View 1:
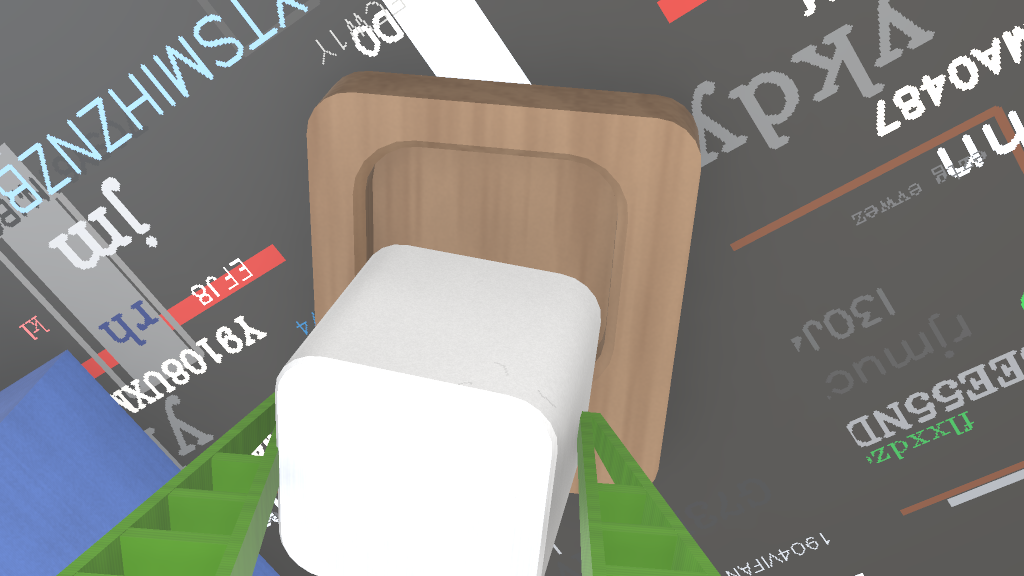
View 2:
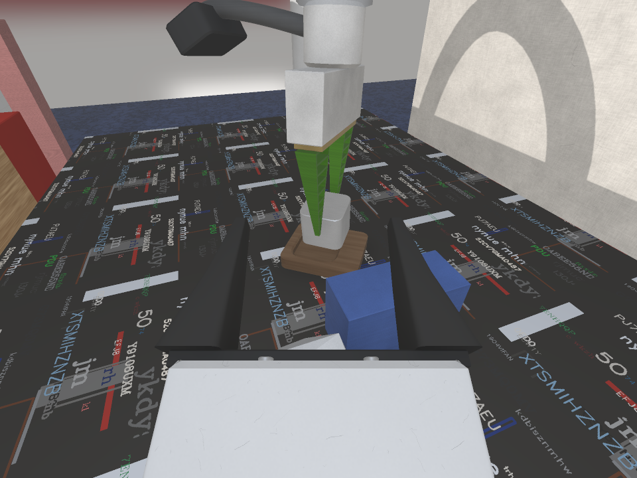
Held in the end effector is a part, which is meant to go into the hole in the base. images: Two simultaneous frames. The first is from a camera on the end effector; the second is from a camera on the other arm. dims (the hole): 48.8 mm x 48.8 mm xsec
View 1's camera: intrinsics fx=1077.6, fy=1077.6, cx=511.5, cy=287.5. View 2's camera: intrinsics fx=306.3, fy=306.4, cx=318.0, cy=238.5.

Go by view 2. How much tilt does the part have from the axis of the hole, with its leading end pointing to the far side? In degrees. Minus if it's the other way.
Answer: 7

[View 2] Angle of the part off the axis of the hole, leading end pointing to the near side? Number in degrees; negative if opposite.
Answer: -7

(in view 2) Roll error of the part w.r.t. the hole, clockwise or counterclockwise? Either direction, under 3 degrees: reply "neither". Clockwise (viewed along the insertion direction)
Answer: neither

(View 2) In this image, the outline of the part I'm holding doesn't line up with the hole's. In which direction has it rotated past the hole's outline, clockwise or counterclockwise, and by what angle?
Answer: Clockwise, 2°.

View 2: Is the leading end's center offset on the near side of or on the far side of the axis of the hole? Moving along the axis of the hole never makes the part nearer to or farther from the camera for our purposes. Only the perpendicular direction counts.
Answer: near side

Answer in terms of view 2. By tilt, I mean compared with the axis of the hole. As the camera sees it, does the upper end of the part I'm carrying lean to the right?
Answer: No

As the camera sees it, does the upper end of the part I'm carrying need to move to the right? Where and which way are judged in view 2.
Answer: Yes
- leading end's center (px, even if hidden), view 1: (476, 361)
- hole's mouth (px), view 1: (486, 273)
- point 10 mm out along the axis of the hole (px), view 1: (479, 298)
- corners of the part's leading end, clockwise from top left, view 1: (369, 239), (602, 283), (575, 476), (365, 430)
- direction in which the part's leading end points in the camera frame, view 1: [0.23, -0.46, 0.86]
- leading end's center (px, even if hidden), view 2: (326, 233)
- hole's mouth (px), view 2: (318, 244)
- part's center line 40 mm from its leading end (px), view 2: (325, 204)
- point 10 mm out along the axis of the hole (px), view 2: (317, 237)
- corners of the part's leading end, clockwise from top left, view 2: (314, 218), (350, 224), (339, 251), (301, 242)
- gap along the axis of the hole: 17 mm
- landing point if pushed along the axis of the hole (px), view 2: (326, 245)
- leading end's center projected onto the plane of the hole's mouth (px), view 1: (488, 316)
